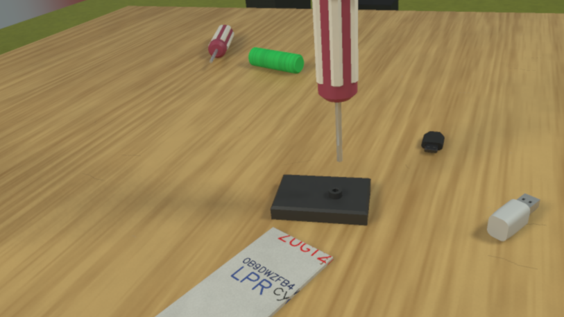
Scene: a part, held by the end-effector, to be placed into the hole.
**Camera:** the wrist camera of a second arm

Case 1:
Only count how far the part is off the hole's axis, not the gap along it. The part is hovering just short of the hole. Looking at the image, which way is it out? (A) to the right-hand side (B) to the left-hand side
A
